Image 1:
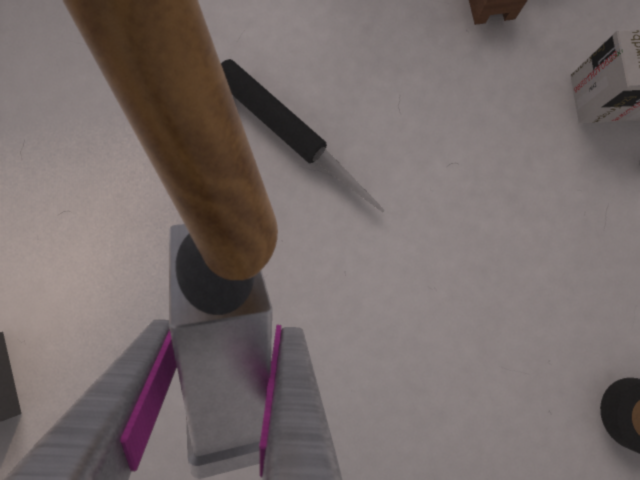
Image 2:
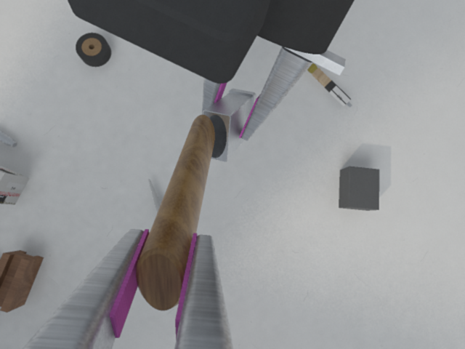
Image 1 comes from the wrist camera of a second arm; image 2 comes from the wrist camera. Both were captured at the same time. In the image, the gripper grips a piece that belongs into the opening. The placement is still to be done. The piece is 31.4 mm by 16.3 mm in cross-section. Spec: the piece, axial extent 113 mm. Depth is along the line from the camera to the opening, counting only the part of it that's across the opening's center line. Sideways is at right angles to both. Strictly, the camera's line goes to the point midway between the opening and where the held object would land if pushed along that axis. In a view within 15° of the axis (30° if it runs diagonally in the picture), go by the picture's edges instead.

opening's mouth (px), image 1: (215, 263)
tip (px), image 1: (239, 233)
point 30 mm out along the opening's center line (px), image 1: (204, 133)
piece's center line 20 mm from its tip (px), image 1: (201, 146)
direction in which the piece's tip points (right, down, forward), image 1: [0.21, 0.75, 0.62]
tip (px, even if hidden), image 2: (202, 136)
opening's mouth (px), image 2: (215, 137)
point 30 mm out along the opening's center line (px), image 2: (195, 155)
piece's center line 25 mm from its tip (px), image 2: (197, 155)
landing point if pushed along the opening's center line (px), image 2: (208, 131)
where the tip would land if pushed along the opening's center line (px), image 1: (240, 268)
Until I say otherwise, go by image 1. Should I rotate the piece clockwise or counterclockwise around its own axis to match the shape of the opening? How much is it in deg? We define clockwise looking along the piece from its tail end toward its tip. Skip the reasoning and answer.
1 degree counterclockwise
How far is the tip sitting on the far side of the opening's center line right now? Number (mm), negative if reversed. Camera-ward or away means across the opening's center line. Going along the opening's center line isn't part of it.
-2.6
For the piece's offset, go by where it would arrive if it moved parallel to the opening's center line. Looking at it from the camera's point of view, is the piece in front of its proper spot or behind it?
front
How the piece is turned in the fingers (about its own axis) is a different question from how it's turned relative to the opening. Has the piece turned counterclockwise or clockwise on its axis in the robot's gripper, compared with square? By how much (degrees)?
1 degree clockwise
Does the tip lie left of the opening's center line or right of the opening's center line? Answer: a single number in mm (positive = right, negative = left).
5.4
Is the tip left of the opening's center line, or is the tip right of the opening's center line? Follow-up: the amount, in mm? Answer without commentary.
5.4 mm right
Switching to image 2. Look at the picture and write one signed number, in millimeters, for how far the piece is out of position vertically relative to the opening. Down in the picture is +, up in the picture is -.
-5.9 mm
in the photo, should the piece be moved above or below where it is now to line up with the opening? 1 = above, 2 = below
2
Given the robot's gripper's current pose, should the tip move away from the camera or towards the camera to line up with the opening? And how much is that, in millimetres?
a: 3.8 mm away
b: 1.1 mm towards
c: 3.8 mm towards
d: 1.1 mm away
b
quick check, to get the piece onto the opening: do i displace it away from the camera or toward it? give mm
toward the camera, 1.1 mm
